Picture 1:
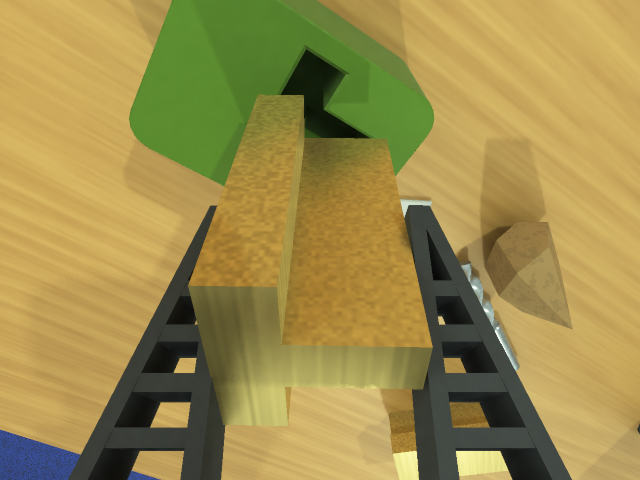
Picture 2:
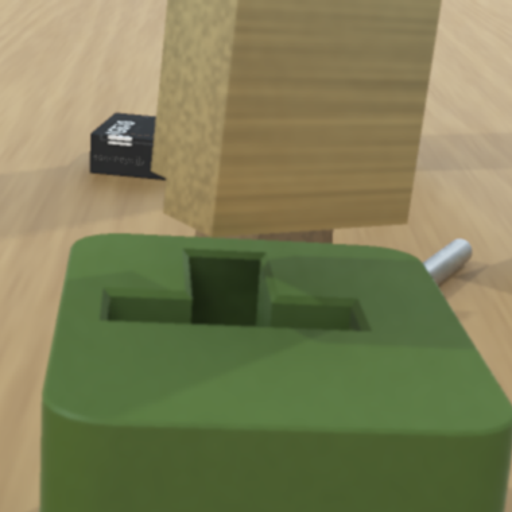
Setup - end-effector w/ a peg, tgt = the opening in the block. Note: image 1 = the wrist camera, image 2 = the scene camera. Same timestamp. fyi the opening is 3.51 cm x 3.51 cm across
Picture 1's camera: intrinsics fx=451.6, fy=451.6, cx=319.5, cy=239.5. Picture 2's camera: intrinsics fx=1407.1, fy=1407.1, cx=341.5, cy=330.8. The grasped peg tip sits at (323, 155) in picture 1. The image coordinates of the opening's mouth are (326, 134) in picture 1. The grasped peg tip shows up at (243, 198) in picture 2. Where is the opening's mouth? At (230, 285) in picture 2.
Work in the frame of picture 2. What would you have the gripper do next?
Tilt the peg's back end 3 degrees left, pivoting on its leading end. Turn it 32 degrees clockwise, as seen from its back end. Move the peg 1 mm left. Then slide it straight in.
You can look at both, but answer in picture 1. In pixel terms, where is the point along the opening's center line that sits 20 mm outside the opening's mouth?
(327, 163)
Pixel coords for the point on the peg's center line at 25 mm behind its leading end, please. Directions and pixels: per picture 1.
(322, 204)
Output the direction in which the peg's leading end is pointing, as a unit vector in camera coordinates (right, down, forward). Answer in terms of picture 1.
[0.02, -0.61, 0.79]
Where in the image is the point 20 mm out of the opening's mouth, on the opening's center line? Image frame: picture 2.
(239, 152)
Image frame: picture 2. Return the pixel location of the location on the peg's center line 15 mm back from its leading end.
(255, 95)
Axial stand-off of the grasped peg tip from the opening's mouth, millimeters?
13 mm
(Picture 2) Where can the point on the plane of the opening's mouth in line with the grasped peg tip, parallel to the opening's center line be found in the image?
(237, 286)
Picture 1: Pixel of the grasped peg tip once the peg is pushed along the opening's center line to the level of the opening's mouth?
(323, 136)
